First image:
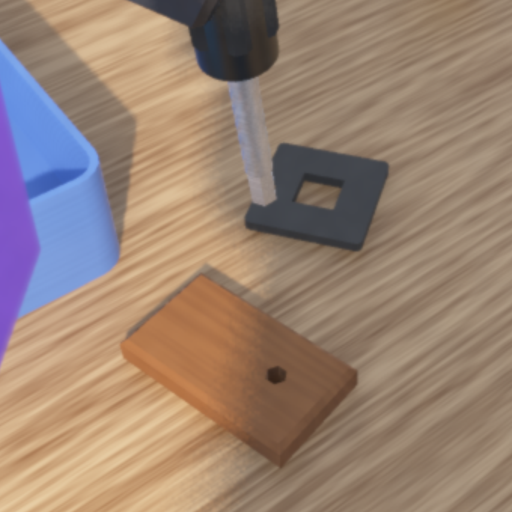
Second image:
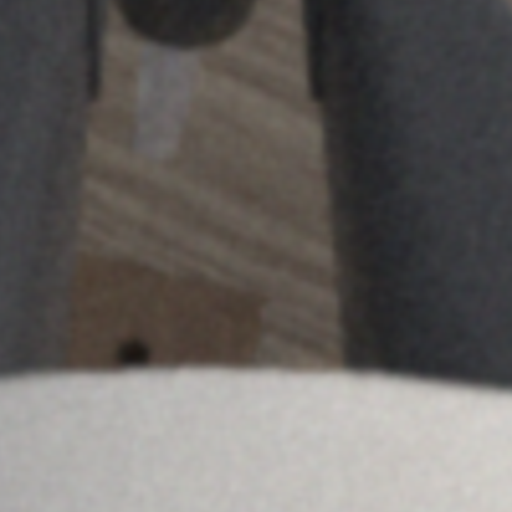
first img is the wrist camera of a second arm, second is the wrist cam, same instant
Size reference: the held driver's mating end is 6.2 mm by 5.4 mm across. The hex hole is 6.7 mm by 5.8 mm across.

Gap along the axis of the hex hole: 79.0 mm
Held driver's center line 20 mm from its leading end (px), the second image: (167, 76)
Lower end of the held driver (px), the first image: (264, 196)
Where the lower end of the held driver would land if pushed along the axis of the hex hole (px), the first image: (279, 393)
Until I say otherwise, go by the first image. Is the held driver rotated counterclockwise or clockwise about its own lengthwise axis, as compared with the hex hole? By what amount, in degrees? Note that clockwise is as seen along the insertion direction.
15° counterclockwise
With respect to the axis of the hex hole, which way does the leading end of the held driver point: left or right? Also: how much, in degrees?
4° right
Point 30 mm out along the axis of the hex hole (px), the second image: (126, 295)
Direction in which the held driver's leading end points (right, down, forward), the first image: [0.06, 0.62, 0.78]
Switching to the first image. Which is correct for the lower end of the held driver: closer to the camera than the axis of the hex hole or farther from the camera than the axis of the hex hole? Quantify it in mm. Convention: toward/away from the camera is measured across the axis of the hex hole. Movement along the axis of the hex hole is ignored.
6.5 mm closer
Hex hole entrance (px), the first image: (276, 375)
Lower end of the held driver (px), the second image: (154, 142)
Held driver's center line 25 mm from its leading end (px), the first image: (249, 119)
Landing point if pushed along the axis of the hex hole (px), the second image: (166, 335)
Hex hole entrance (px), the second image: (133, 355)
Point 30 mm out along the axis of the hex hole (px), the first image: (270, 309)
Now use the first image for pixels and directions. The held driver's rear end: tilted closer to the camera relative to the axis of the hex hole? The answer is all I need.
Yes
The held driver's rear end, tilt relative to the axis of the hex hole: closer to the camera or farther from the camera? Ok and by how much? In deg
4° closer
